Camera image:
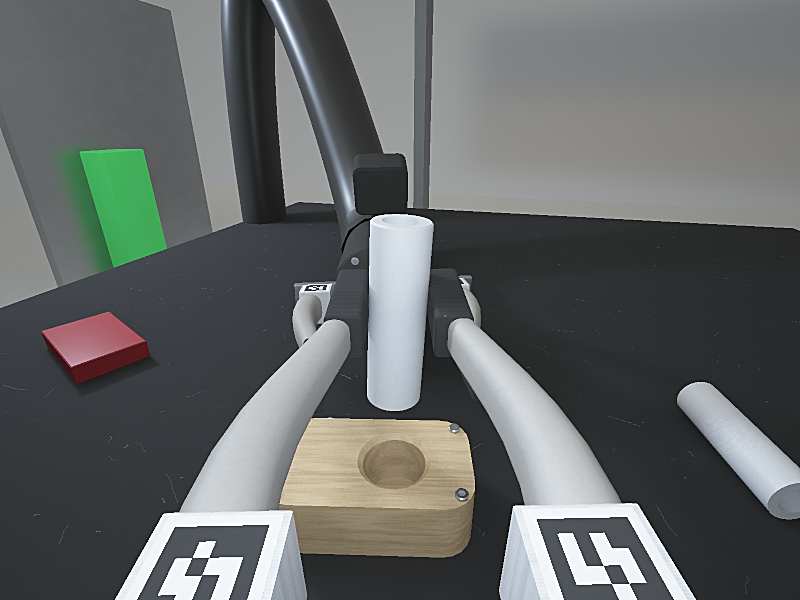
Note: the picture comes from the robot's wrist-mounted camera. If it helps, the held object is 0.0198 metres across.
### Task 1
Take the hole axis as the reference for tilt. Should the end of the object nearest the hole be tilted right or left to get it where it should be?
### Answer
right
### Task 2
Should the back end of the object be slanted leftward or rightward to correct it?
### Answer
It should be slanted leftward.
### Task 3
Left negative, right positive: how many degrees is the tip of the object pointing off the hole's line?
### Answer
-2.9°
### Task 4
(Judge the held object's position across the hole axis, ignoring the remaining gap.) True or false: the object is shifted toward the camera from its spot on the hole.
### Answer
False
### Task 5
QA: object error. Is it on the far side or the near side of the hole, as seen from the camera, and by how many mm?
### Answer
Far side, 4.1 mm
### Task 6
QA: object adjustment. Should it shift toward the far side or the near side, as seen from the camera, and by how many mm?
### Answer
Near side, 4.1 mm
